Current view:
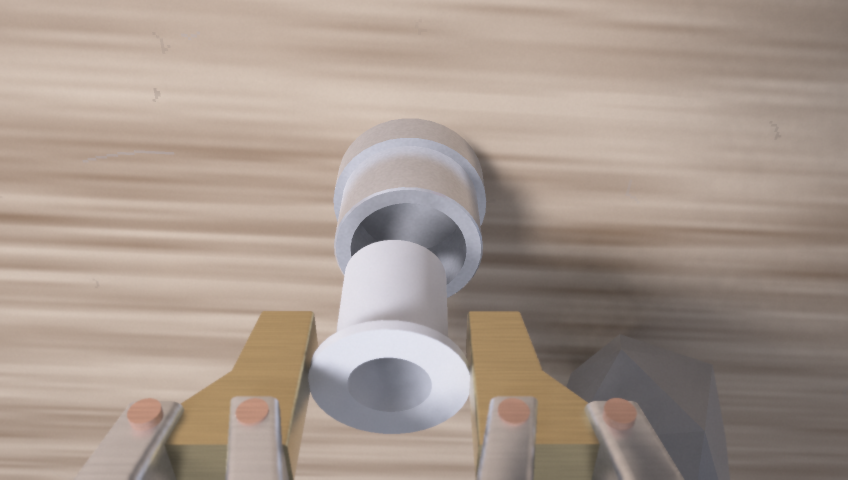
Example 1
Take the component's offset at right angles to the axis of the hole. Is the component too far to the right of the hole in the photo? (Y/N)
N
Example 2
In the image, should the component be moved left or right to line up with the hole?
Right
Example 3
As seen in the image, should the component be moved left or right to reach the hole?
Right
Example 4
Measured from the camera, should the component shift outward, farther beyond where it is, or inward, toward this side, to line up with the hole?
Outward
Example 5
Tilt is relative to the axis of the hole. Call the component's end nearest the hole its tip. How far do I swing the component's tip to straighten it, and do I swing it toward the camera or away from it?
3°, away from the camera
